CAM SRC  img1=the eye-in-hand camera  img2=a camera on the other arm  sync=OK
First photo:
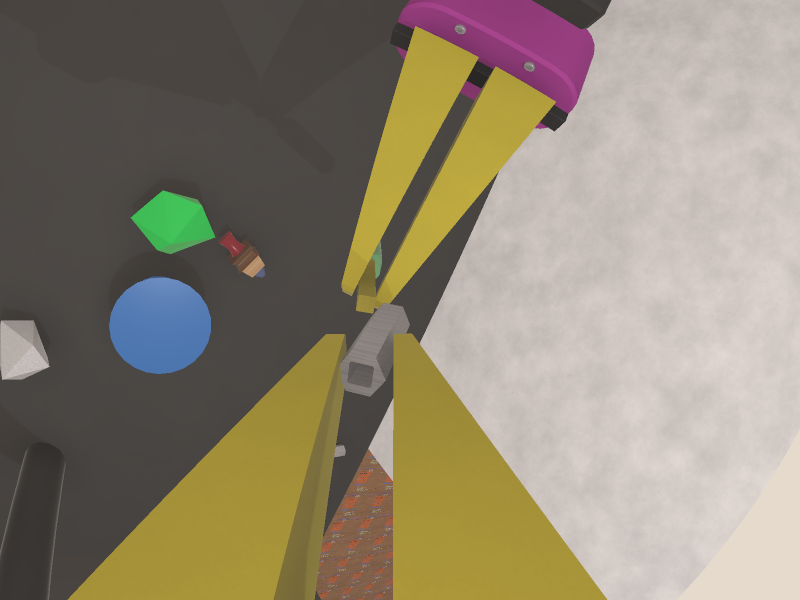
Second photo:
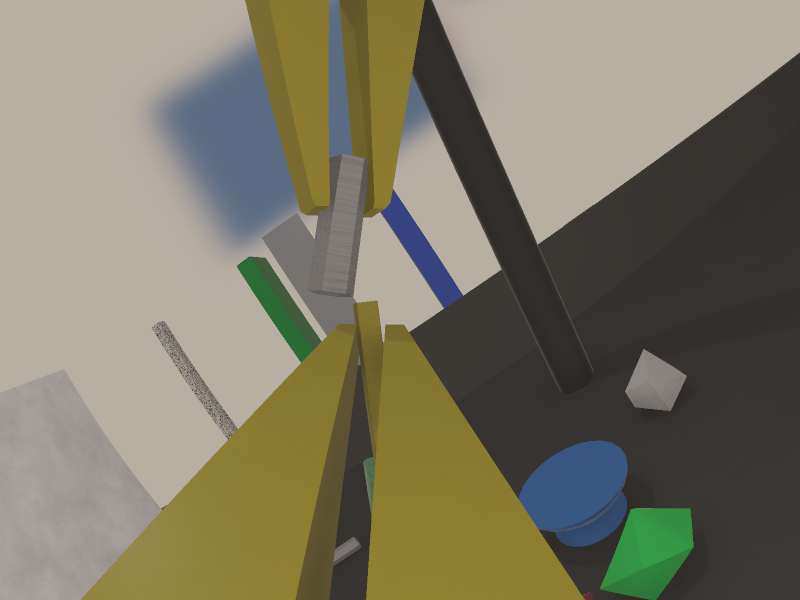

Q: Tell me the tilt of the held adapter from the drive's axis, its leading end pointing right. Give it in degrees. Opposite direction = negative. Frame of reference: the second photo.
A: -14
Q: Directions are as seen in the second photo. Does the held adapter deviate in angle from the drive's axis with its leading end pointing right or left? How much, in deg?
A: Left, 14°
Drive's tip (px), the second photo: (365, 302)
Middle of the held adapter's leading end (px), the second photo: (330, 294)
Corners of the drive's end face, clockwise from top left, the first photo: (358, 294), (376, 297), (373, 313), (355, 310)
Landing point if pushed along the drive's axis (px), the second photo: (332, 306)
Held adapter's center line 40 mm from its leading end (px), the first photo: (362, 371)
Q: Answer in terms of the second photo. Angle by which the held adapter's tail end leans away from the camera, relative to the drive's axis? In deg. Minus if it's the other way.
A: 2
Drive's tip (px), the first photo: (366, 304)
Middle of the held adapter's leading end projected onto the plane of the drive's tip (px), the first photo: (390, 316)
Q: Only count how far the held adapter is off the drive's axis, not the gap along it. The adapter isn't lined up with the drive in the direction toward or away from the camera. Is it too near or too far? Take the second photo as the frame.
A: Too far
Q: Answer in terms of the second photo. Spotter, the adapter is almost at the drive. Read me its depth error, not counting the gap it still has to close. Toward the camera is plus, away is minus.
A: -1.3 mm
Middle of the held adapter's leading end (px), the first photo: (390, 320)
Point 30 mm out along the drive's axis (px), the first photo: (365, 341)
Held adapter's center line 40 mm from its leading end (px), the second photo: (348, 168)
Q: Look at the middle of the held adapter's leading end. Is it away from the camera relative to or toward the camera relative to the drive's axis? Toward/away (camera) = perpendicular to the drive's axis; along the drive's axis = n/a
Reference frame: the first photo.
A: Away
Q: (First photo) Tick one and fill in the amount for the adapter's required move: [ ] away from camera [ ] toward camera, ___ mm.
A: Toward camera, 5.0 mm
